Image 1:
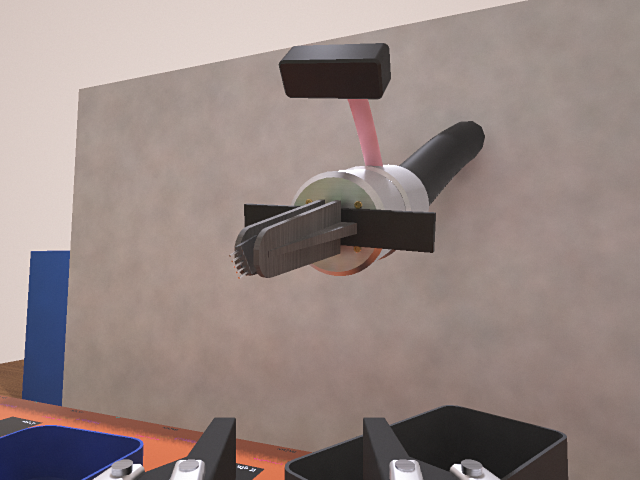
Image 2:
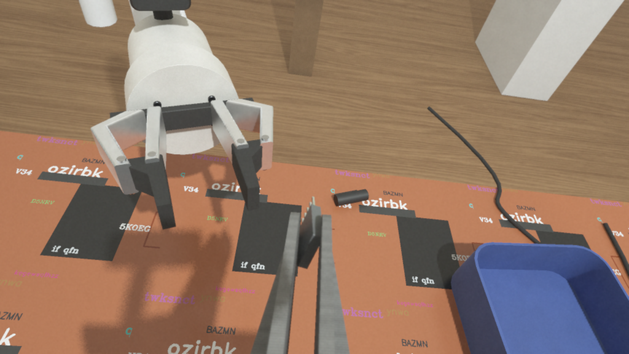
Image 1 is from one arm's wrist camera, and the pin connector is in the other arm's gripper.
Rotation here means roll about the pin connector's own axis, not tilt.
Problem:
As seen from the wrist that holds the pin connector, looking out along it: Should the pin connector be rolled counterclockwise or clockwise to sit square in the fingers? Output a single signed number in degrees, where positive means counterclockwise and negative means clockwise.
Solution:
+19

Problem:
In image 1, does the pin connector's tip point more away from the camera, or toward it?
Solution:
toward

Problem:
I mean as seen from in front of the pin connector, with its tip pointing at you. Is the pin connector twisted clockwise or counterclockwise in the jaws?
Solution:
counterclockwise

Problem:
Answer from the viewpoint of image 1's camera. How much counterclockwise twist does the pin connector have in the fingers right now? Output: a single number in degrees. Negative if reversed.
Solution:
+19
